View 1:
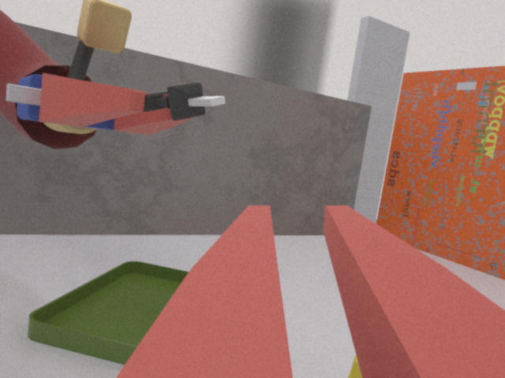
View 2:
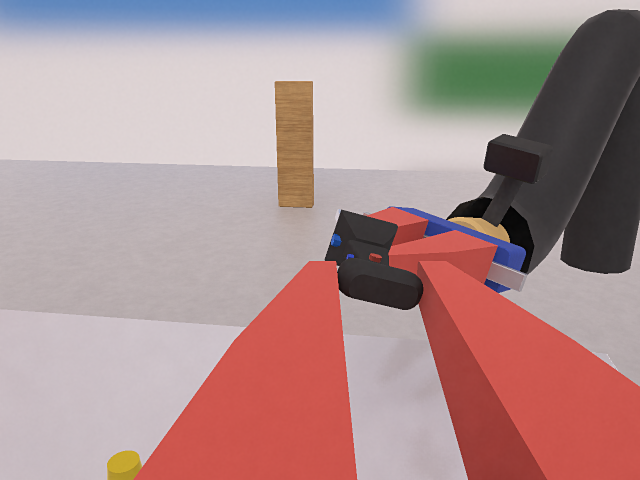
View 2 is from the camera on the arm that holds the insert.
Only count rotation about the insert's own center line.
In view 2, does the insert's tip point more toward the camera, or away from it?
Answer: away
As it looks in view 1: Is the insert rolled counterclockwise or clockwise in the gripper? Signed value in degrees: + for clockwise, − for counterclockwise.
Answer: -17
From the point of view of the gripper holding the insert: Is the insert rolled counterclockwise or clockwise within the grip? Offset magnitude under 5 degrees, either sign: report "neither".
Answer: clockwise
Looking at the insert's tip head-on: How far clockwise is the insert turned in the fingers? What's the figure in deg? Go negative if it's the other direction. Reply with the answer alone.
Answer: -17
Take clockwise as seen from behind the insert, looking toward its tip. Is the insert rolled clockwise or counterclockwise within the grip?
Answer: clockwise
